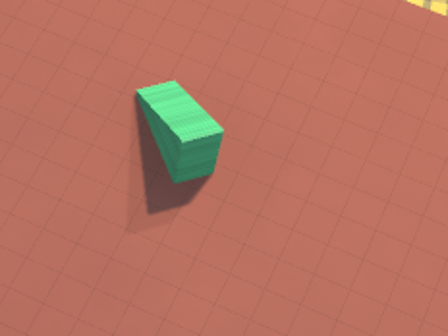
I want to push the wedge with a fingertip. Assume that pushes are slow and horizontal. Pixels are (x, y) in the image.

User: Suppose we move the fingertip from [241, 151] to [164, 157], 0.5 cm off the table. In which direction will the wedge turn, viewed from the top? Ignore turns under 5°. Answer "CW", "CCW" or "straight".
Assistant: CW
